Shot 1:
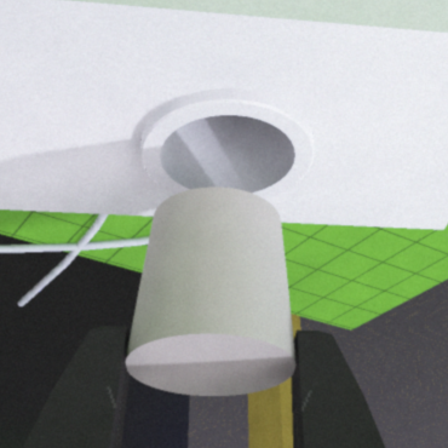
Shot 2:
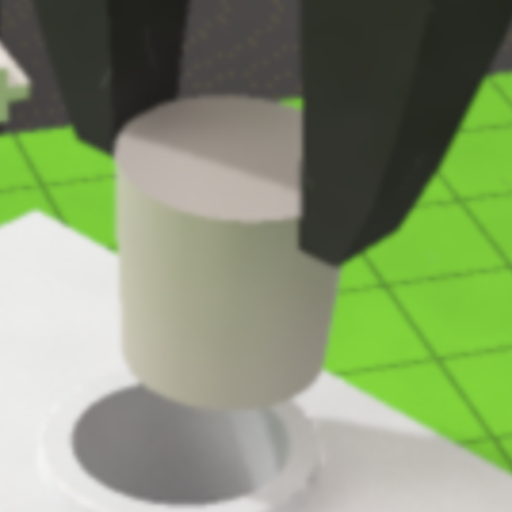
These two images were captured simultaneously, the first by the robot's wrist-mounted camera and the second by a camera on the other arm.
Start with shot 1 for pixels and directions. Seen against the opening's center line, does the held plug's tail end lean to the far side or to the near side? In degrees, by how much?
0°
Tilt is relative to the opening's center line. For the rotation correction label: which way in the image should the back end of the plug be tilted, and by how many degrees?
Right, 2°
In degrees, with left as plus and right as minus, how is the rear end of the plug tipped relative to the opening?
+2°
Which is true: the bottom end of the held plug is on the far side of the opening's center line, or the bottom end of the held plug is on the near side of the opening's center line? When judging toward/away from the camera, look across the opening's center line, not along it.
Far side
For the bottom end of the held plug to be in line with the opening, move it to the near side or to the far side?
Near side
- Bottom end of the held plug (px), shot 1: [217, 223]
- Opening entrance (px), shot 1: [227, 158]
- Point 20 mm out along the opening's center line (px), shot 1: [228, 253]
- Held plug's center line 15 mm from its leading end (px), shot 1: [213, 301]
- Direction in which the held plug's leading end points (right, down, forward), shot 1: [0.00, -0.73, 0.69]
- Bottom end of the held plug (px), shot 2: [223, 351]
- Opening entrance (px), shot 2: [181, 441]
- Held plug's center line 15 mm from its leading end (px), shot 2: [231, 241]
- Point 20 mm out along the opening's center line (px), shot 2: [186, 297]
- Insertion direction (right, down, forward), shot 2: [-0.05, 0.78, 0.62]
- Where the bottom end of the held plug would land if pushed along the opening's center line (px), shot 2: [219, 430]
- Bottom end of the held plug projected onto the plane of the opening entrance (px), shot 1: [217, 172]
